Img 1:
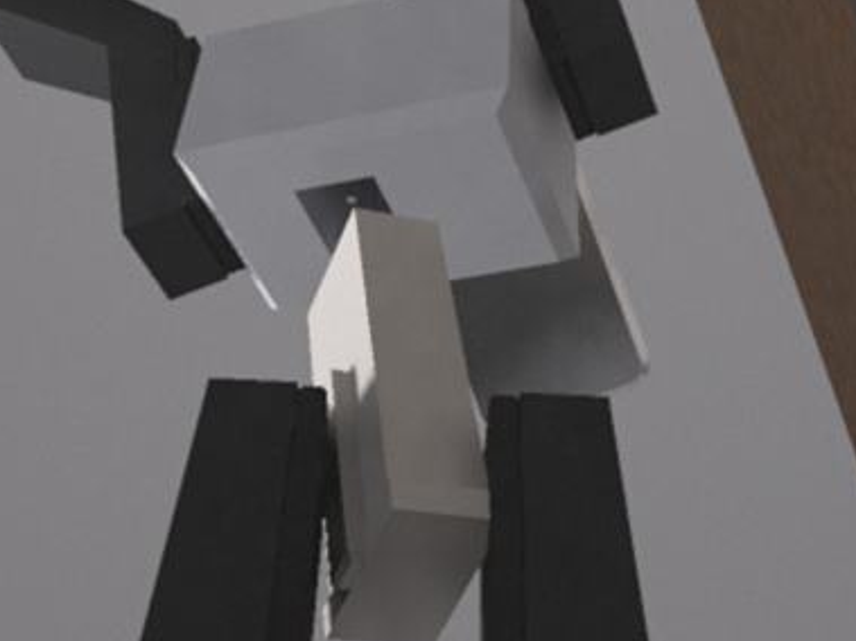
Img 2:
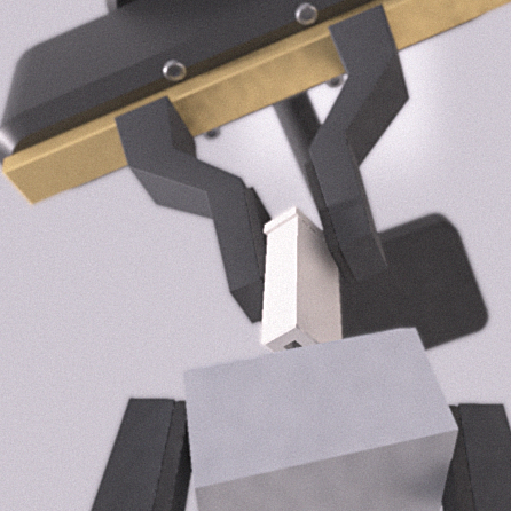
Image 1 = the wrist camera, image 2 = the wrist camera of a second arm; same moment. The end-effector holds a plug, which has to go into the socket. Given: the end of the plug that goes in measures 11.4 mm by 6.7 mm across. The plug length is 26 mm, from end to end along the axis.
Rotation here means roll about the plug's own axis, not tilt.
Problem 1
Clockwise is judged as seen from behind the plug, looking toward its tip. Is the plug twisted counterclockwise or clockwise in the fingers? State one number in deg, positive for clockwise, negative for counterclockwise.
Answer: 18
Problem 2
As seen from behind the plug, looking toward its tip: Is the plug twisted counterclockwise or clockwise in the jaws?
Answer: clockwise
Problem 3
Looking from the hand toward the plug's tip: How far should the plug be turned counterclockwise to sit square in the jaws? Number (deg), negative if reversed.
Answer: 18
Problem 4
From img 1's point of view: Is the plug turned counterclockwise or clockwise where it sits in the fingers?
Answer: clockwise
